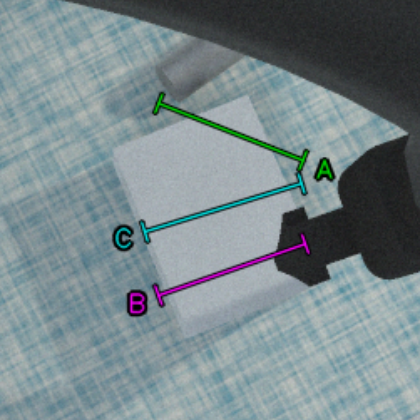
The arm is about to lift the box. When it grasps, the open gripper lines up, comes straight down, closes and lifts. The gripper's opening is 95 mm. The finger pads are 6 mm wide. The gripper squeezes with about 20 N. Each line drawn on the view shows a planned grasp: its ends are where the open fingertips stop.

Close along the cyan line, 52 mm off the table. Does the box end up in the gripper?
No.
